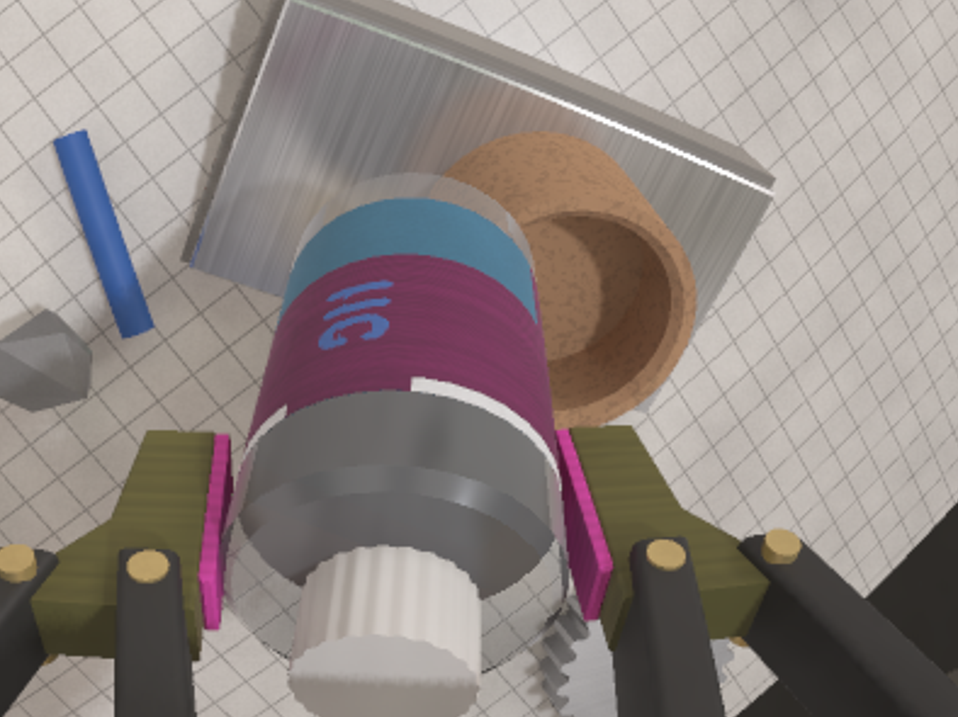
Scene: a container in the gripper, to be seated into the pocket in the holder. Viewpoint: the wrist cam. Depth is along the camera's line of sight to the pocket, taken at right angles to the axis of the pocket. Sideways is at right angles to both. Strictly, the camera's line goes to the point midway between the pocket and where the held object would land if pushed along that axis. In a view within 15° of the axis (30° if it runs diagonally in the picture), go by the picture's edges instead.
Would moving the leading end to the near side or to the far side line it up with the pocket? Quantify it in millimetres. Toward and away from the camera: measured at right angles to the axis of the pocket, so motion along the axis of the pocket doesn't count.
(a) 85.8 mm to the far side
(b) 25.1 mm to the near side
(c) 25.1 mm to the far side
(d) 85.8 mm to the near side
c
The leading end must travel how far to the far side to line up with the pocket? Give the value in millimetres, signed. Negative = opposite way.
25.1
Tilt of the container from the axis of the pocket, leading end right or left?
right
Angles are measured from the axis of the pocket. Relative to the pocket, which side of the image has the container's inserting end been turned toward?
Right
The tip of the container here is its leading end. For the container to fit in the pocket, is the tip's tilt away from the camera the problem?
No
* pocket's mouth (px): (567, 324)
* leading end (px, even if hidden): (414, 274)
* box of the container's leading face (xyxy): [307, 178, 521, 359]
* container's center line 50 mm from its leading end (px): (400, 482)
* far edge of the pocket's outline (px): (591, 409)
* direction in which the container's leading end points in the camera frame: [0.12, -0.51, 0.85]
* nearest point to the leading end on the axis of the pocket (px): (576, 345)
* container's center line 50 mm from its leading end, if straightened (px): (449, 455)
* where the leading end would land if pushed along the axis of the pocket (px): (410, 255)
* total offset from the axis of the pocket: 34.3 mm
